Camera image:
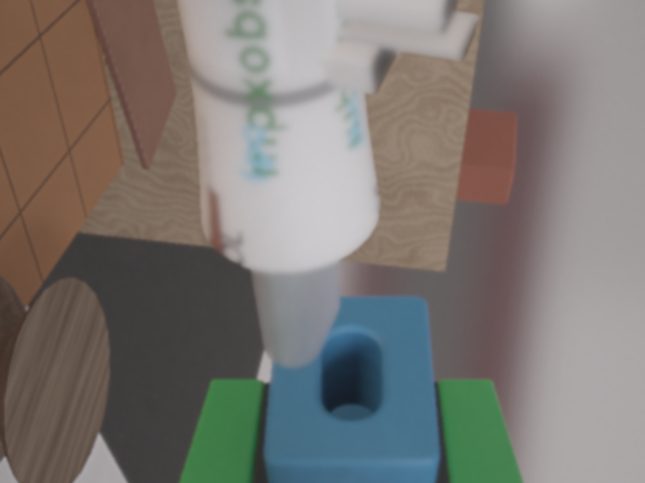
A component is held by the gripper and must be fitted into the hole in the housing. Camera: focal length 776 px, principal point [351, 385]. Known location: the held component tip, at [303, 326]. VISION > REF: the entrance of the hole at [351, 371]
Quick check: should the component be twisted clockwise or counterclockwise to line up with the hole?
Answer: counterclockwise

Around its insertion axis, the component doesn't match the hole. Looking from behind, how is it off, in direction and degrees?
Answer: Clockwise by 18°

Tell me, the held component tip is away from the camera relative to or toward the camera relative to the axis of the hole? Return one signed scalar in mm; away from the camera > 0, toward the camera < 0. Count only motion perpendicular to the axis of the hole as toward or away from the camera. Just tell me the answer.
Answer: -1.9

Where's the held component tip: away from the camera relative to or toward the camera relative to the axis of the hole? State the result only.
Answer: toward

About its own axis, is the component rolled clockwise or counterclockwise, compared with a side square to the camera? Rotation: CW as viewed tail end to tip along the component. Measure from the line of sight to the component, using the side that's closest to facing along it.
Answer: clockwise

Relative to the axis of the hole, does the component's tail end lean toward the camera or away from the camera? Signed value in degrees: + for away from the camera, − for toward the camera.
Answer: 0

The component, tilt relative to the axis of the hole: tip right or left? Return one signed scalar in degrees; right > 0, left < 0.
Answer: 1

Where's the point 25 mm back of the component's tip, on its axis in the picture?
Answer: [276, 66]

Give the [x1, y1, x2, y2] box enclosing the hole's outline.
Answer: [319, 329, 383, 417]

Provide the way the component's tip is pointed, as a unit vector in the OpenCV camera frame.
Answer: [0.02, 0.60, 0.80]

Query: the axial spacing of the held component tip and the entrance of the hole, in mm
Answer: 9.0 mm

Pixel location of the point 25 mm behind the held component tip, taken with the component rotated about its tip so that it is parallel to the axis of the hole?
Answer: [283, 66]

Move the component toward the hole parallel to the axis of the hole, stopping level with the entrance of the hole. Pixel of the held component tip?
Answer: [307, 387]
